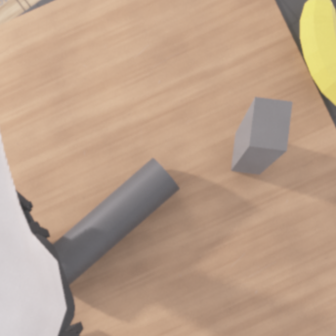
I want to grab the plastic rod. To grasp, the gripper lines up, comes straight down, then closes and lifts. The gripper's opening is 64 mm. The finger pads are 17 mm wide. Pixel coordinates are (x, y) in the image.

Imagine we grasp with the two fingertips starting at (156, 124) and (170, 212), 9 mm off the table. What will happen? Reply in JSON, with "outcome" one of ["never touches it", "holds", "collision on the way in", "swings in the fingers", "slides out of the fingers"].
{"outcome": "slides out of the fingers"}
